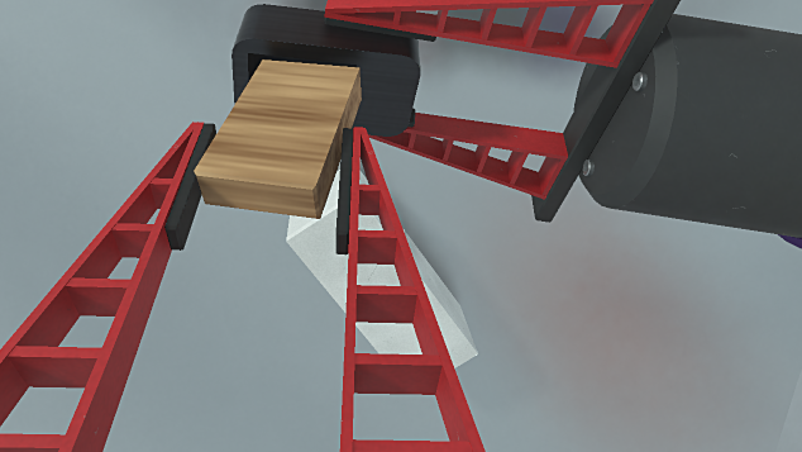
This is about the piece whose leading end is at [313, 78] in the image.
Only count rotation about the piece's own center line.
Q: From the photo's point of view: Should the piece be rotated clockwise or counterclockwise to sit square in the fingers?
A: clockwise
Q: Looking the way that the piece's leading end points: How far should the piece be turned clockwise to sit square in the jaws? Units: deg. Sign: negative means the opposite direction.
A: +5
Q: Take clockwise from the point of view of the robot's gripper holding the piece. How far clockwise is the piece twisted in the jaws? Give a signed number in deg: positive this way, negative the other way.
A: -5
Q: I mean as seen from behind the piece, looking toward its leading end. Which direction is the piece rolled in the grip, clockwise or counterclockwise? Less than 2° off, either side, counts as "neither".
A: counterclockwise
